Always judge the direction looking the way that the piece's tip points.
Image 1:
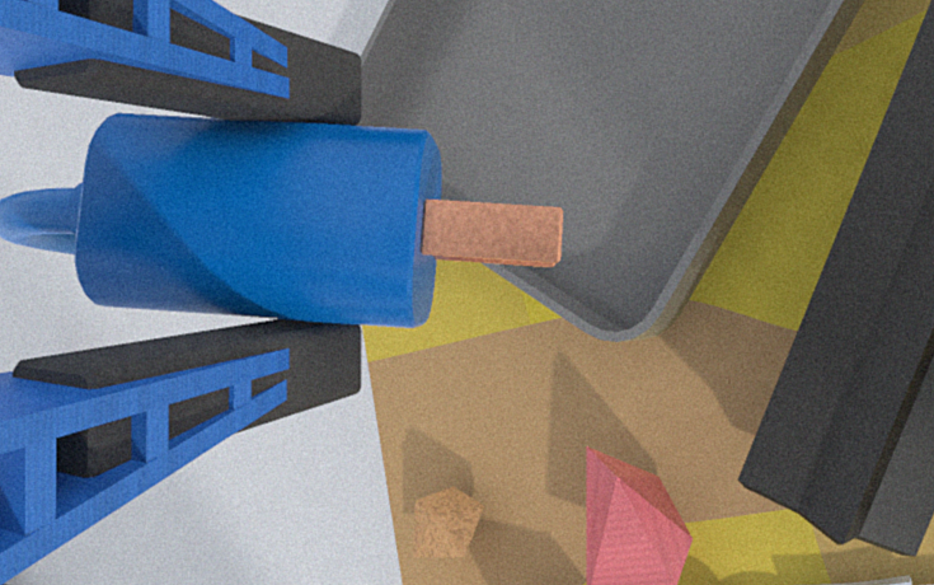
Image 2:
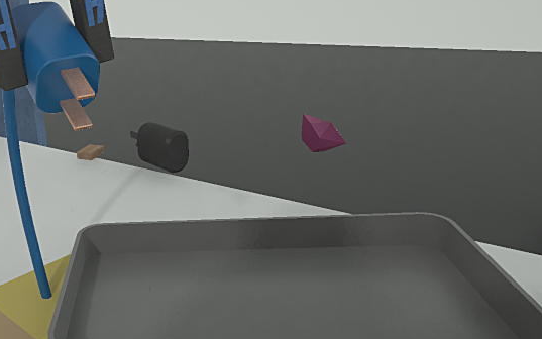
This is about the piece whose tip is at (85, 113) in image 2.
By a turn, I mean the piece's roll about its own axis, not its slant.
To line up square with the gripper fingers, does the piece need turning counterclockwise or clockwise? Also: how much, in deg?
Clockwise, 6°

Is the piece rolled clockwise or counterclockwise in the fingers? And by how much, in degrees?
Counterclockwise, 6°

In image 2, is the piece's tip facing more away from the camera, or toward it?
Toward
